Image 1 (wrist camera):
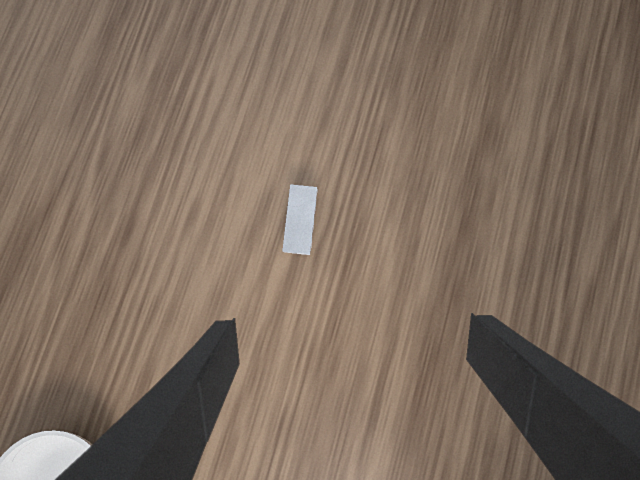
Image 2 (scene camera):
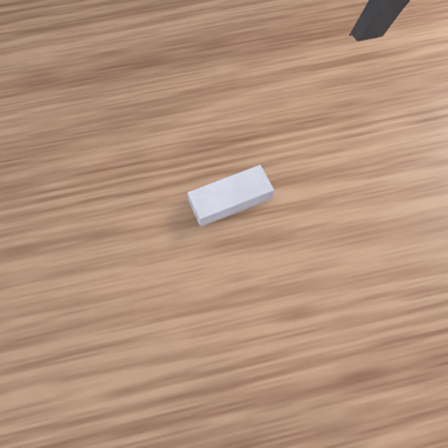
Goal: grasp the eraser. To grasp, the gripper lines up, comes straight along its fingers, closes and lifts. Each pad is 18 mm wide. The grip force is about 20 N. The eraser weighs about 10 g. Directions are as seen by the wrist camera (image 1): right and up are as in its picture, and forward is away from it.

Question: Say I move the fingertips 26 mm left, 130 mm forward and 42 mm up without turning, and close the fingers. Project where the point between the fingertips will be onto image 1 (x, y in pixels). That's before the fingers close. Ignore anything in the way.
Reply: [301, 229]

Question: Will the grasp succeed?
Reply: Yes

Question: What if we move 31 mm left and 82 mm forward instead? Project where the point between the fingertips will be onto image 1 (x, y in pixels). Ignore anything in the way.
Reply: [288, 294]

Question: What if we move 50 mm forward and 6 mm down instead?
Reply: [342, 317]

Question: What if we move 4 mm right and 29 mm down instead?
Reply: [364, 423]

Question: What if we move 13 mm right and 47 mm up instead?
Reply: [390, 201]

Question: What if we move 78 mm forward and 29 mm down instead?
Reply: [338, 344]

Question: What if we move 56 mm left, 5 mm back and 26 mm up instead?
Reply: [182, 265]

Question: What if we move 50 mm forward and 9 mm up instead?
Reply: [342, 289]

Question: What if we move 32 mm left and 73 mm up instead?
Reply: [260, 127]
